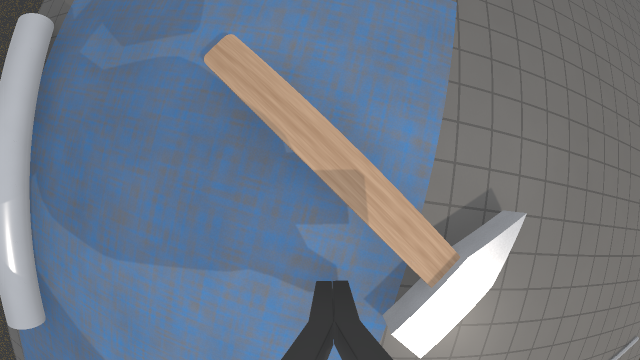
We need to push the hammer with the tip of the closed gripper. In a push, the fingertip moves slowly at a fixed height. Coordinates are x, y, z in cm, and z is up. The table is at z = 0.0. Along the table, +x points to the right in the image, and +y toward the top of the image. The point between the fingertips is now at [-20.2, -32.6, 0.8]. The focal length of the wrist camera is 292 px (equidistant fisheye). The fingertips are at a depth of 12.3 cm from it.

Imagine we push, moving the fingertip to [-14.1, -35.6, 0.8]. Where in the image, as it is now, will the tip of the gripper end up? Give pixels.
[453, 338]

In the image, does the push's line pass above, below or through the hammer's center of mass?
Below it

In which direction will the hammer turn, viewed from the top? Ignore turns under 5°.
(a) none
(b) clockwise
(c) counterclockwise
c
